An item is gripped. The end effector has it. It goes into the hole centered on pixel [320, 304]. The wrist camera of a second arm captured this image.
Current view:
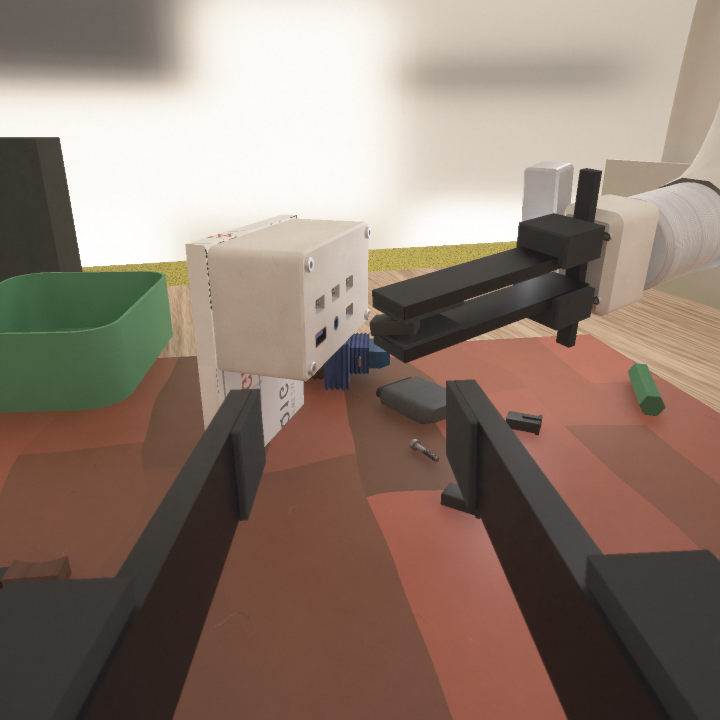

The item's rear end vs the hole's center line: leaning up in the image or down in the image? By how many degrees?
7° up
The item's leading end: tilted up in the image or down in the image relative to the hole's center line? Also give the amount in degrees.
7° down
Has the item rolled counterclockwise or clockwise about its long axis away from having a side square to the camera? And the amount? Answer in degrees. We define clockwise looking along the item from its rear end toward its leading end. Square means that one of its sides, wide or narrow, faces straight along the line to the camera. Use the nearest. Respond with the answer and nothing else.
18° counterclockwise
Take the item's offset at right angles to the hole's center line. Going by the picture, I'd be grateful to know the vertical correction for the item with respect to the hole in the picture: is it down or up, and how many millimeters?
Up, 7 mm
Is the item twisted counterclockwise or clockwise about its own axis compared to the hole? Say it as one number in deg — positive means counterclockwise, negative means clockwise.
2
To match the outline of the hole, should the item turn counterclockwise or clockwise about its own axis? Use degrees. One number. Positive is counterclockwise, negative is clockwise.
-2
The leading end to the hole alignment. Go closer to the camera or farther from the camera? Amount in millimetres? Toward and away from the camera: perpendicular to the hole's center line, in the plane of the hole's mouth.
2 mm closer
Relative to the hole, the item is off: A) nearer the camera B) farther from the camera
B
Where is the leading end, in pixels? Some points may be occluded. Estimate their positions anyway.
(373, 325)
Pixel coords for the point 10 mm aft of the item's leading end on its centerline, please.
(395, 324)
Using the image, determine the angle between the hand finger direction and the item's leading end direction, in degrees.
50
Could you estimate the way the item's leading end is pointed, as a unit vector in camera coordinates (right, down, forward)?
[-0.95, 0.02, 0.31]
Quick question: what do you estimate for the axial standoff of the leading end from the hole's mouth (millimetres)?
24
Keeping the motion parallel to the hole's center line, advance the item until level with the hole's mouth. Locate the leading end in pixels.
(320, 320)
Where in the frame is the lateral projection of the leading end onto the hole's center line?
(373, 309)
